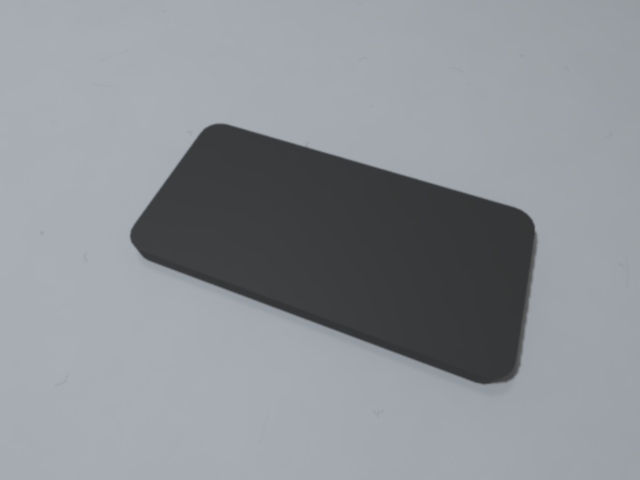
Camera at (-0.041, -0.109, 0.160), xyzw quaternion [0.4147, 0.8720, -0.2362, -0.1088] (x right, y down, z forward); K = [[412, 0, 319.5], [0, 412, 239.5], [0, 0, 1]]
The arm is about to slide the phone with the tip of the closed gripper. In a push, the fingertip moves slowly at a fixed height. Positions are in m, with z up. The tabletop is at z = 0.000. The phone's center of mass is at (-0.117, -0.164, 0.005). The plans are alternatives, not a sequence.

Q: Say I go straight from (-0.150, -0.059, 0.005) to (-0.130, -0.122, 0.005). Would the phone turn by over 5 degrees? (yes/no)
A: no

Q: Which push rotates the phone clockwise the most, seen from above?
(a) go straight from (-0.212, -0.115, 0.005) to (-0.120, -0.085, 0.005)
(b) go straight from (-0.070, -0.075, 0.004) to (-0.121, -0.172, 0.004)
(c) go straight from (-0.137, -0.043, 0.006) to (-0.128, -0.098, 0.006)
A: (a)

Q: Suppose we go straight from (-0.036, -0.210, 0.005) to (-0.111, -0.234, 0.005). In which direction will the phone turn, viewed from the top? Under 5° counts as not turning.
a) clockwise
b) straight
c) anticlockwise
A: a

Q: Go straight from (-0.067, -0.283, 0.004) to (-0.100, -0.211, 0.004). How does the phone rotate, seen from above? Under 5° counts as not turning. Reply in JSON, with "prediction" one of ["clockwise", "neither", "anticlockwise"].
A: {"prediction": "neither"}

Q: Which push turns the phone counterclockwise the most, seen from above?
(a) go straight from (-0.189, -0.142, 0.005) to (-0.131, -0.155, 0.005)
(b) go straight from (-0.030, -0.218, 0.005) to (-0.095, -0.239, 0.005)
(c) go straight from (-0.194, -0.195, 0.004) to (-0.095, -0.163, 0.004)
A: (c)

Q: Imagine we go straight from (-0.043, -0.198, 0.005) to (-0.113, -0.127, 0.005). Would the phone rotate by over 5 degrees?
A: Yes

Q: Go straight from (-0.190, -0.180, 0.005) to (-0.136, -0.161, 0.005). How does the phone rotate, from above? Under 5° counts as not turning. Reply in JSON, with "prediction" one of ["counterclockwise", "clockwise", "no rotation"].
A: {"prediction": "clockwise"}

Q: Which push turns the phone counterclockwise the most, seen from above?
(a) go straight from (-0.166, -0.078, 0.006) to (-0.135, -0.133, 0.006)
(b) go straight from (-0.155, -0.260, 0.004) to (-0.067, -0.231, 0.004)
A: (b)
